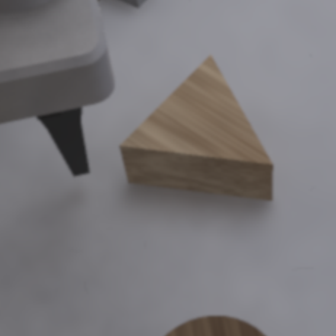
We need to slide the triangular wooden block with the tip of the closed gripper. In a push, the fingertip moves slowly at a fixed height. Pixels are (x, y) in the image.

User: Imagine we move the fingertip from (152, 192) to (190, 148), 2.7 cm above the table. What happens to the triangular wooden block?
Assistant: It slides along with almost no turn.
